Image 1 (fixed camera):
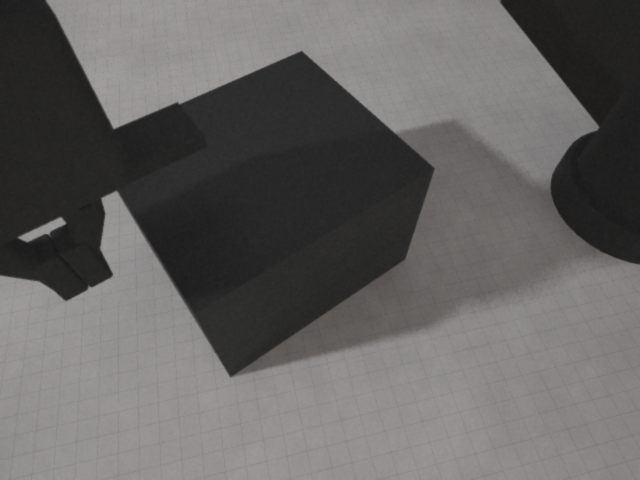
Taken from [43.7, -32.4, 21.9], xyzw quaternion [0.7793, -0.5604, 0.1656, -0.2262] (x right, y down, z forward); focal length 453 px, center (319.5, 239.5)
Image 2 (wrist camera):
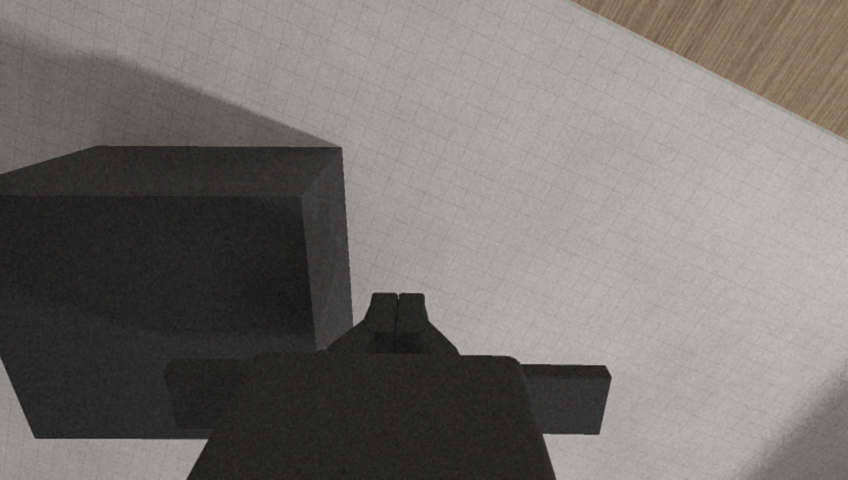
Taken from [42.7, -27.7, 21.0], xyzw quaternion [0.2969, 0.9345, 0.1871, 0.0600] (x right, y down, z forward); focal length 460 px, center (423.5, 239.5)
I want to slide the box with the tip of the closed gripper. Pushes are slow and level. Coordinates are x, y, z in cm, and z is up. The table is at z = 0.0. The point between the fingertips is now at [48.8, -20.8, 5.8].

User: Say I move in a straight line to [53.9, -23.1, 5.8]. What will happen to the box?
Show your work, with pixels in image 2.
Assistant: The push goes from [398, 306] to [256, 330].
In image 2, it goes mostly left.
The center of mass is at [201, 280]. Projected to the push's height, it's at [177, 305].
The push's line passes below the center of mass.
Pushing left, below the center of mass, turns it clockwise.
Answer: It slides, and turns clockwise by about 10° (seen from above).

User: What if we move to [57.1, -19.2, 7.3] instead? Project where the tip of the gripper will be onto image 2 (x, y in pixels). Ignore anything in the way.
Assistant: [252, 459]

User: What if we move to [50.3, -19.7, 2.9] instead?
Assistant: [389, 309]
